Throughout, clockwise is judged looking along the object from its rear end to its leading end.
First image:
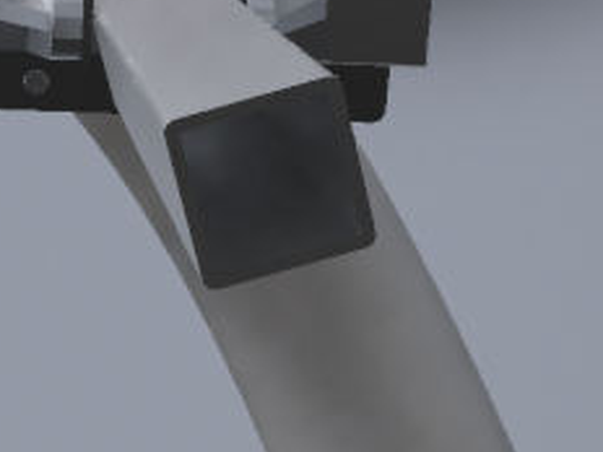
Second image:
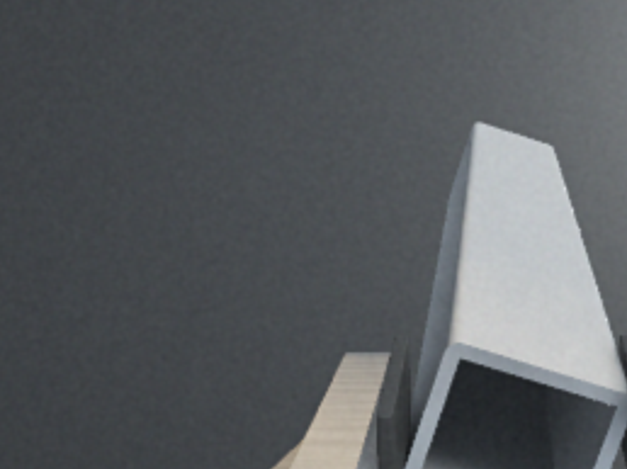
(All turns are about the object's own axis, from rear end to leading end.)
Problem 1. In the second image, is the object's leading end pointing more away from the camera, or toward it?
away
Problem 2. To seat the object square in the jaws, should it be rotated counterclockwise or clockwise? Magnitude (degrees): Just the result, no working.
18 degrees counterclockwise
